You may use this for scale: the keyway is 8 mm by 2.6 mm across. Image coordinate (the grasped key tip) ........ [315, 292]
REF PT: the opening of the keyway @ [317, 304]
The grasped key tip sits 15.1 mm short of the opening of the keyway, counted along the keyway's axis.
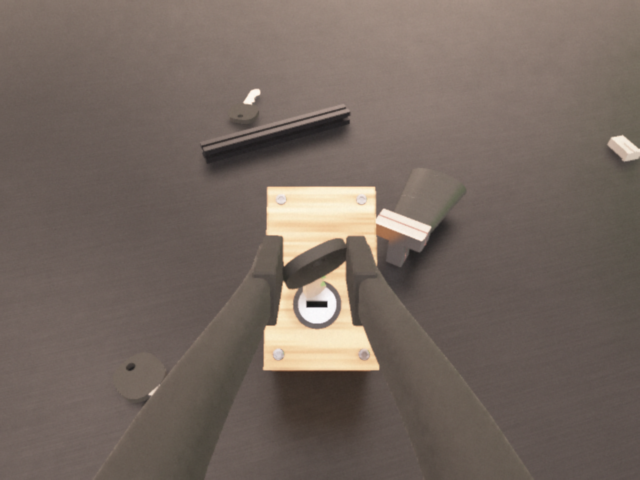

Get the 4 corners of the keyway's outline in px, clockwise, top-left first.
[306, 300], [328, 300], [328, 307], [306, 307]

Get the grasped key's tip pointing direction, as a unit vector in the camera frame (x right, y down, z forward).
[-0.01, 0.35, 0.93]

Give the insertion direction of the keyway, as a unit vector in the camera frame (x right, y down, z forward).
[0.00, 0.20, 0.98]

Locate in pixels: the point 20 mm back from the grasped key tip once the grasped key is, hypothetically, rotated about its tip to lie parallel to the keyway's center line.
[314, 285]

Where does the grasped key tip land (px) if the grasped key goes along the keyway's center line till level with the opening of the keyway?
[315, 296]

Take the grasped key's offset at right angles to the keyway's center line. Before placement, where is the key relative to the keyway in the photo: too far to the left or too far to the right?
It's too far to the left.

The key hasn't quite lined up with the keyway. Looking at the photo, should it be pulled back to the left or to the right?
It should be pulled back to the right.

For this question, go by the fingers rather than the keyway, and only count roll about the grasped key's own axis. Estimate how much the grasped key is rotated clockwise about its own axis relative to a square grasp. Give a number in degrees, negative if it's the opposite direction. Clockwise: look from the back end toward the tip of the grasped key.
-28

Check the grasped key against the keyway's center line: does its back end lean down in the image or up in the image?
up

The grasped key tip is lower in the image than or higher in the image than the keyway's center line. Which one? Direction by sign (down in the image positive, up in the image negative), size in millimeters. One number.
-2.8

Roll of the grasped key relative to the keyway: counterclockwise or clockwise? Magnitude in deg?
28° counterclockwise
